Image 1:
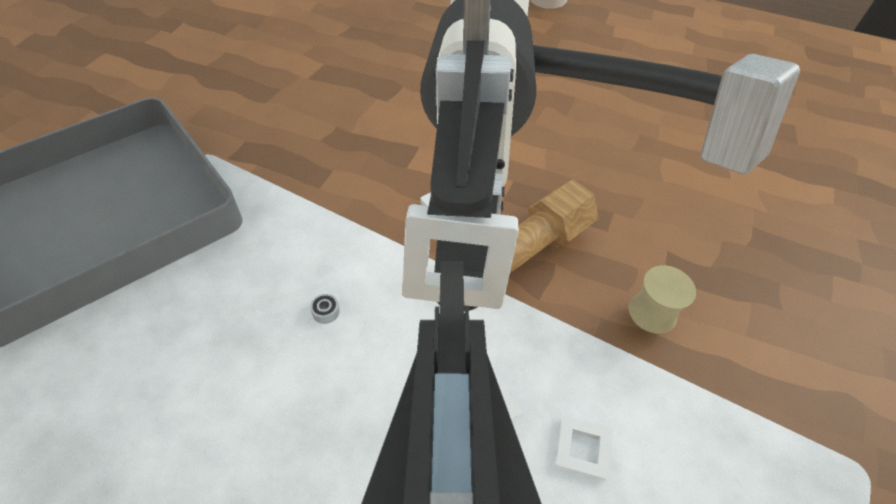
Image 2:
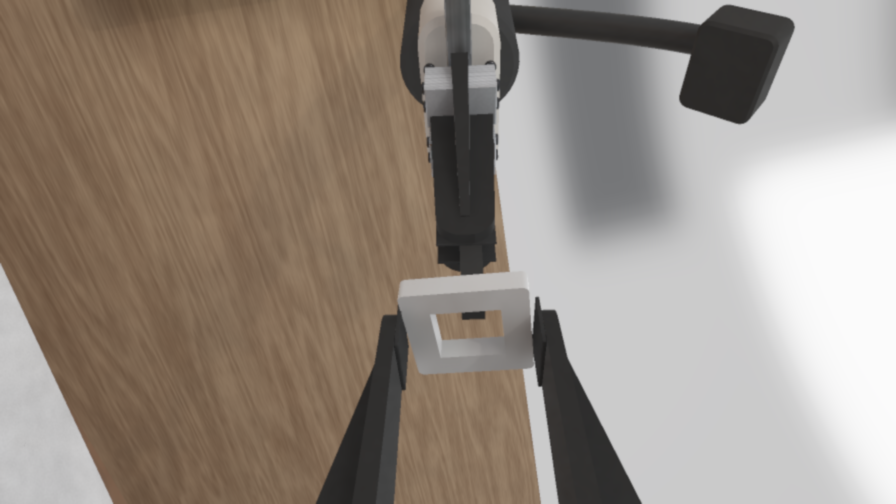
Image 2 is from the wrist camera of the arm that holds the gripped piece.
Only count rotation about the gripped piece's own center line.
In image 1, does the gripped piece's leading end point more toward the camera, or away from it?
toward

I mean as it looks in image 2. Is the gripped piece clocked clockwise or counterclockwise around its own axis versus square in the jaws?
counterclockwise
